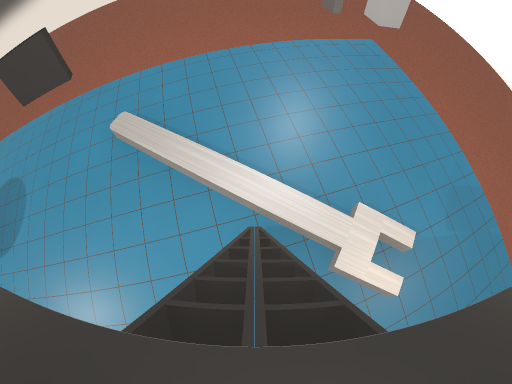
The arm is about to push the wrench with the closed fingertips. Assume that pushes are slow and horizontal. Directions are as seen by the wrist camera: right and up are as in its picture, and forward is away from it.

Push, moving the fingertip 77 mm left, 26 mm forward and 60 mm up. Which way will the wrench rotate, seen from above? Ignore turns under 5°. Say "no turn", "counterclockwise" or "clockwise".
no turn

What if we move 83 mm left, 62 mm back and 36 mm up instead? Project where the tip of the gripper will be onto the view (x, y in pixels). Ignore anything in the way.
(69, 176)

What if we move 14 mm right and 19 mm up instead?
(277, 209)
